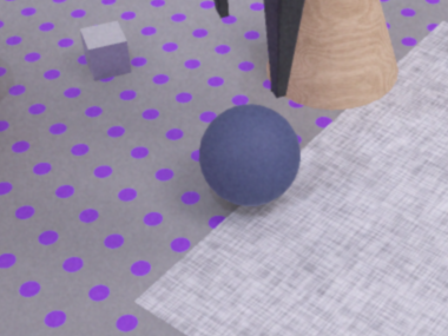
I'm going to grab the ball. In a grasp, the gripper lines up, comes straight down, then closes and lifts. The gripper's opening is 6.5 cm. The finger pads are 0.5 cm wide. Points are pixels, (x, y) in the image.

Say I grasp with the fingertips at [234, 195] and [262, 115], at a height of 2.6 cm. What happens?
It's held firmly, and lifts cleanly.
